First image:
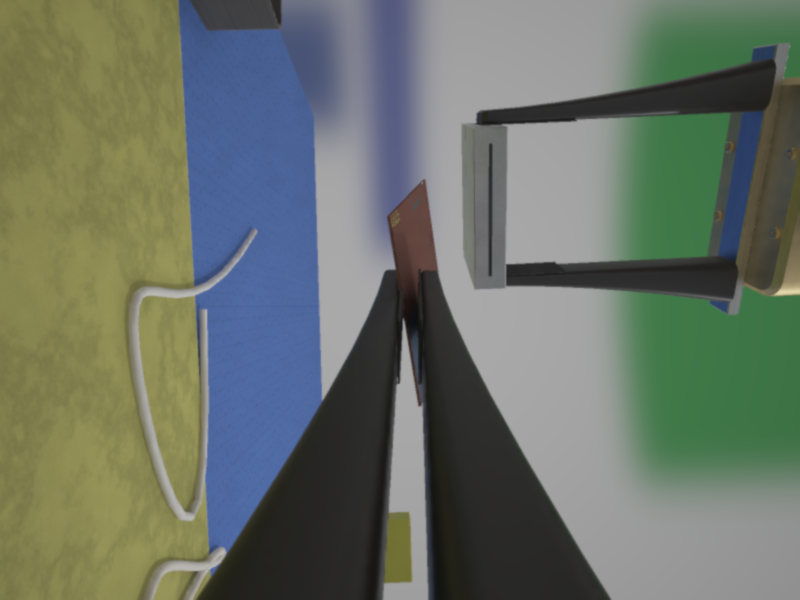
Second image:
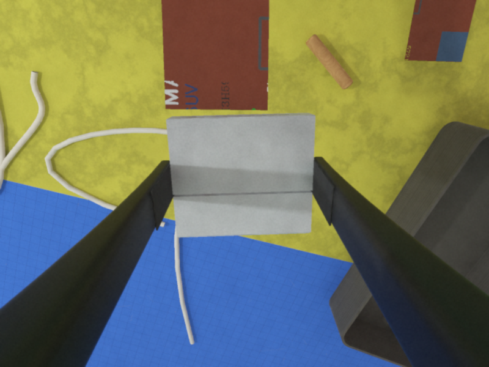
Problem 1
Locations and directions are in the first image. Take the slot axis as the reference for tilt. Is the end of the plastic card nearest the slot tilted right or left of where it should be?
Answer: right

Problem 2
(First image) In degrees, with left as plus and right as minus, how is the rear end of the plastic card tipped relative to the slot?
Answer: +7°

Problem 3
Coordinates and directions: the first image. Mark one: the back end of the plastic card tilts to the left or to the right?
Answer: left

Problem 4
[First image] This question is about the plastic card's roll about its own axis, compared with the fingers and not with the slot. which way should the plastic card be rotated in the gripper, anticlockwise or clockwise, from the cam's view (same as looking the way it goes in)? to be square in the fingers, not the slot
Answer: clockwise

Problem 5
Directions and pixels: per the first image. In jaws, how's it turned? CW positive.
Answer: -10°

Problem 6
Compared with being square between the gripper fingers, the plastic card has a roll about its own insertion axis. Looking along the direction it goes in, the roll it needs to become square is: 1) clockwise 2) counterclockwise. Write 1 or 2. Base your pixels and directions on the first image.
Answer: 1

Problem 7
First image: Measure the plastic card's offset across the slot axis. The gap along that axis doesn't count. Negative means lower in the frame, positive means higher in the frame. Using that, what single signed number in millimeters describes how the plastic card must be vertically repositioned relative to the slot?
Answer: +13.2 mm

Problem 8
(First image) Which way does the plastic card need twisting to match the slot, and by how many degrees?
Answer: Clockwise, 6°

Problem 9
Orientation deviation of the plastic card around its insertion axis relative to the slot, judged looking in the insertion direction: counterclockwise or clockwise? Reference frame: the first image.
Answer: counterclockwise

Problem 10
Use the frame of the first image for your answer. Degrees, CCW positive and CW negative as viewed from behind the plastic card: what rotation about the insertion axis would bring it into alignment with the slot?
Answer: -6°

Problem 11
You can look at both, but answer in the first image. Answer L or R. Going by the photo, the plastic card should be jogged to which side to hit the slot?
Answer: R

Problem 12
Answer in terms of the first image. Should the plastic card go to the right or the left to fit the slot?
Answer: It should go to the right.
